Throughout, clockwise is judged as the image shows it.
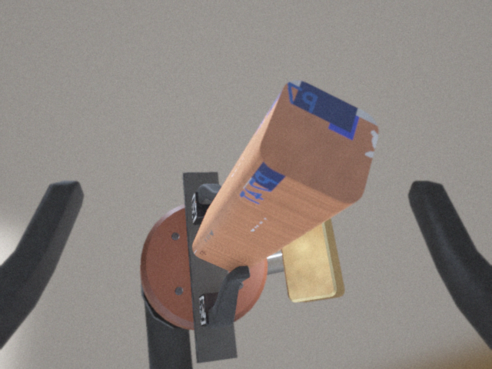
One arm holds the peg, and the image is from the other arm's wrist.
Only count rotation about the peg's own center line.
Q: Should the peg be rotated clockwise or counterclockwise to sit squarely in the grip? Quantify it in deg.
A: 28° counterclockwise
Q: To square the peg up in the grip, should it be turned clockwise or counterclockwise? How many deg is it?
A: 28° counterclockwise
